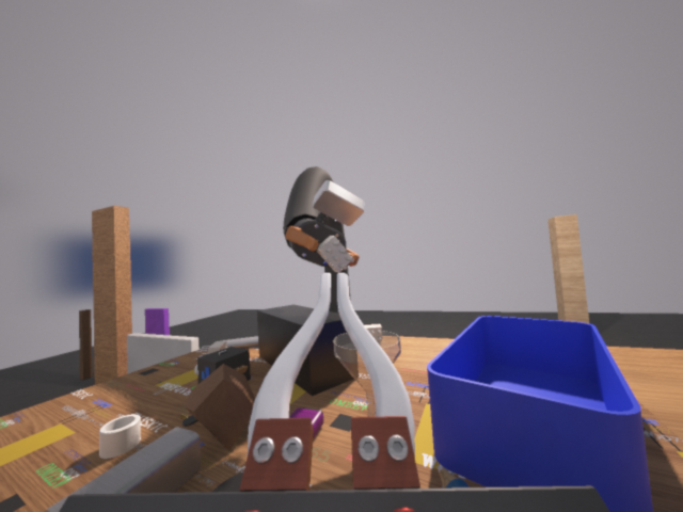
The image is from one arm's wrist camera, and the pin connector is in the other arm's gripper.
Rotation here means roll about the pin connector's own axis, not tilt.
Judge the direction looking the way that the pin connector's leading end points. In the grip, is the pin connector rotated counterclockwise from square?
yes
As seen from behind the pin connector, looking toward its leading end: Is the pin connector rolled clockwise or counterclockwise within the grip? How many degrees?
27° counterclockwise
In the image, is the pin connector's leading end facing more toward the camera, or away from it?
toward
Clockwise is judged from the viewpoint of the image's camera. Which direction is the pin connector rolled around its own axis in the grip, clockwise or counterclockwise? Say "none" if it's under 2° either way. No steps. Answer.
clockwise
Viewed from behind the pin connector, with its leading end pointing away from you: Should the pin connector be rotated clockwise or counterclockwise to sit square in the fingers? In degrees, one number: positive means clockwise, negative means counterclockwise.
27
